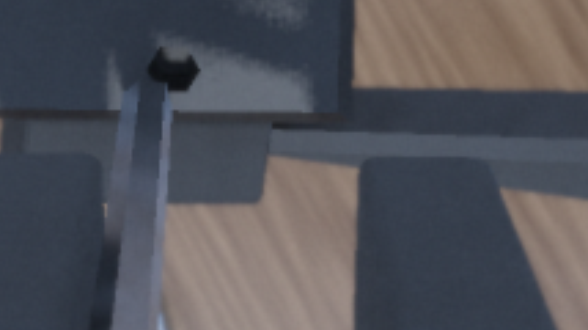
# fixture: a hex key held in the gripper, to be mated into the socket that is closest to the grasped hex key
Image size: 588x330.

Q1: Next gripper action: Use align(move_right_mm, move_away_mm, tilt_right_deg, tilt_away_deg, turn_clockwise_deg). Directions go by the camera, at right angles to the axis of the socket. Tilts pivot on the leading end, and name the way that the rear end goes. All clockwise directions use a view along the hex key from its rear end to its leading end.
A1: align(2.1, -3.3, -2, -3, -15)
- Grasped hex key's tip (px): [147, 99]
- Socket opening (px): [173, 70]
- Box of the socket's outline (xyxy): [147, 47, 198, 92]
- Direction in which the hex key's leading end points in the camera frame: [-0.01, -0.26, 0.97]
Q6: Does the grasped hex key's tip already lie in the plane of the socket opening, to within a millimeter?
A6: Yes
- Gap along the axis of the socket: 0.3 mm
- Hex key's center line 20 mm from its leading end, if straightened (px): [133, 178]
